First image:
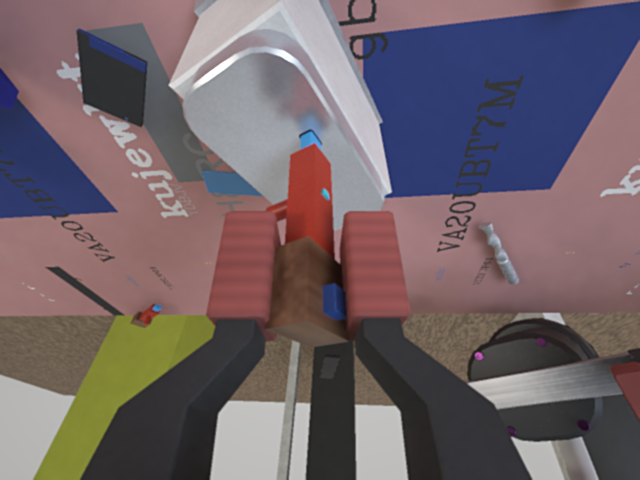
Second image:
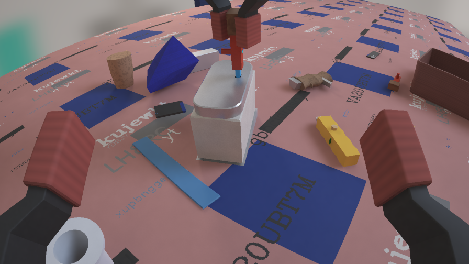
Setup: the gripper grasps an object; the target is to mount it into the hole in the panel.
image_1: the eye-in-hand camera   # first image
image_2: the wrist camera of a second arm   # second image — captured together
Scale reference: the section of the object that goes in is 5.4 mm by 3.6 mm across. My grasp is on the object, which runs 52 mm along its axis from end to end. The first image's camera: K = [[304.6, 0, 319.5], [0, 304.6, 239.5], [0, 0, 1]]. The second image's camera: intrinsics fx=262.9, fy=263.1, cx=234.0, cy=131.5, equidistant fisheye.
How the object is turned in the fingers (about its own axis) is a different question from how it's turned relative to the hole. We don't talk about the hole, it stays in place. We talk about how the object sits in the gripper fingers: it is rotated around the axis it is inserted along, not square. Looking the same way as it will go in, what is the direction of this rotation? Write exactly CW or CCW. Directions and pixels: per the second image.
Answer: CCW
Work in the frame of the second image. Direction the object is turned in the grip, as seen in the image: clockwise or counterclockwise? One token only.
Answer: counterclockwise
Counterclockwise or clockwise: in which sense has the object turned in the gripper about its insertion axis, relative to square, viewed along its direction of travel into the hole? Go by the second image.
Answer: Counterclockwise
